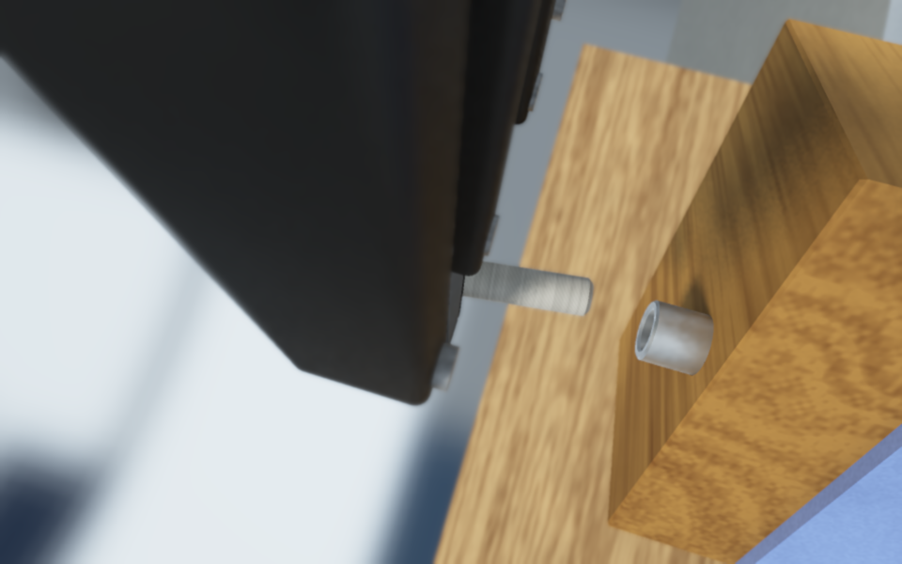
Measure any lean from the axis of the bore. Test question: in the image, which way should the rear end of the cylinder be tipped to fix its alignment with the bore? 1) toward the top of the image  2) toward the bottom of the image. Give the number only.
1
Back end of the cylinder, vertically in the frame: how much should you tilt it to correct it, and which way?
7°, up
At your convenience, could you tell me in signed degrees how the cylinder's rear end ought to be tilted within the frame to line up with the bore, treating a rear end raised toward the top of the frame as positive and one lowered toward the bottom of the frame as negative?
+7°
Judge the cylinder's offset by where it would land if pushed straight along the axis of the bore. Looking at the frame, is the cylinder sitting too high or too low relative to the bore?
Too high
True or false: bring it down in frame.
True
